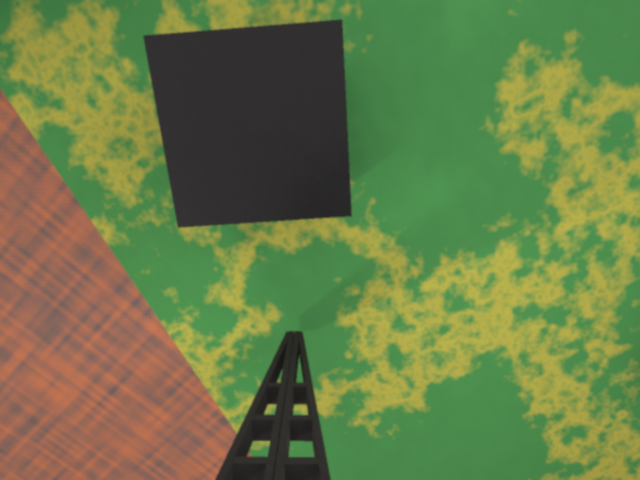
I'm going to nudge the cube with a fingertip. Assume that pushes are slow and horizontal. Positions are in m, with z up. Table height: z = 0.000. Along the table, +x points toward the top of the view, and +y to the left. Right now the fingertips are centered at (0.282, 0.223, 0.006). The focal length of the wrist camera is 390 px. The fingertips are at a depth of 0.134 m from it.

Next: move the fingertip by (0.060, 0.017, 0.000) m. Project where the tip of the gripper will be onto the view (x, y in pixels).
(235, 162)

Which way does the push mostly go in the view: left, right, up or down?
up

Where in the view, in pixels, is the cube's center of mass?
(266, 129)

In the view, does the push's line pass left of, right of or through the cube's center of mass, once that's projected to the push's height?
Left of it

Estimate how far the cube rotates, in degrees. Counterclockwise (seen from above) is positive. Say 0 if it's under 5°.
-15

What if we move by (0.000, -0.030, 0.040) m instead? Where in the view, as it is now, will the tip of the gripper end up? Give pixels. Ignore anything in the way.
(404, 425)

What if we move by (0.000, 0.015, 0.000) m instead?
(252, 338)
